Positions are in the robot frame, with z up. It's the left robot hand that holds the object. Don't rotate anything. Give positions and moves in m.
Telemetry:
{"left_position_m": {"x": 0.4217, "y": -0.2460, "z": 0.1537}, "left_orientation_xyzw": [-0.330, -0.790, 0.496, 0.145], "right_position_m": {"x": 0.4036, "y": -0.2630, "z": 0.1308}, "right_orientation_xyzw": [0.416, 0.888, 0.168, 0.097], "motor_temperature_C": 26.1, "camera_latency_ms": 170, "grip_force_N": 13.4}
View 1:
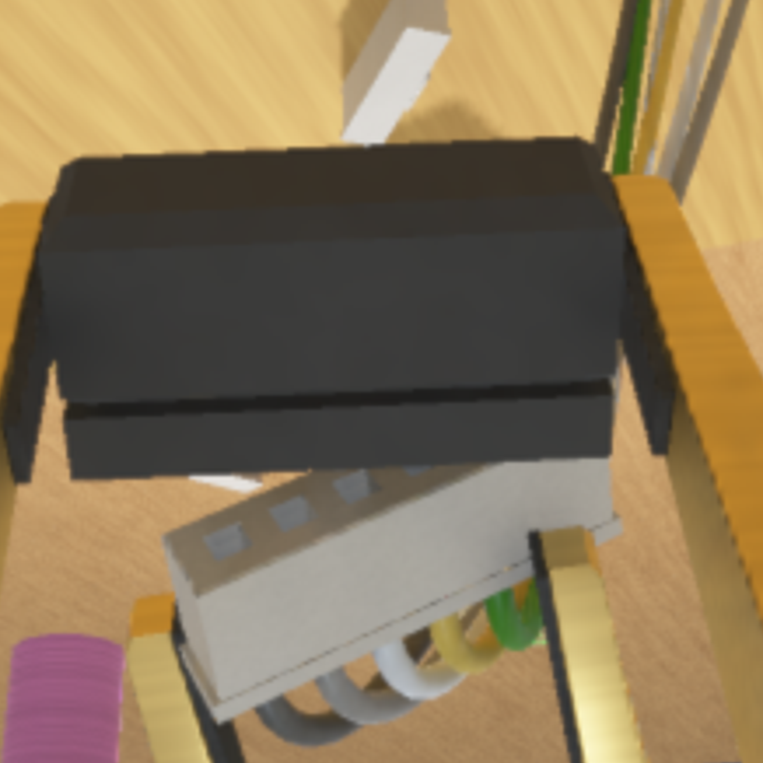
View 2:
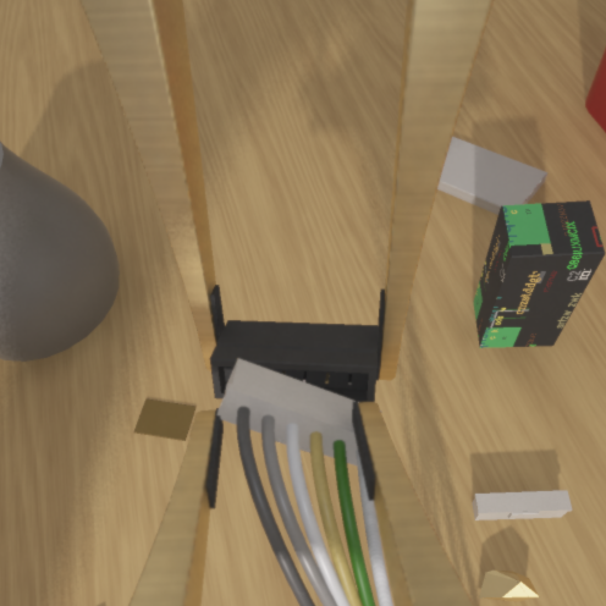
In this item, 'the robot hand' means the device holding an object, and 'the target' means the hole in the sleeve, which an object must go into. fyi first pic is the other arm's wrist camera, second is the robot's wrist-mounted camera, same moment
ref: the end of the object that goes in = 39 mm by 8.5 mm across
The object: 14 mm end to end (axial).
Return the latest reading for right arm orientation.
[0.416, 0.888, 0.168, 0.097]
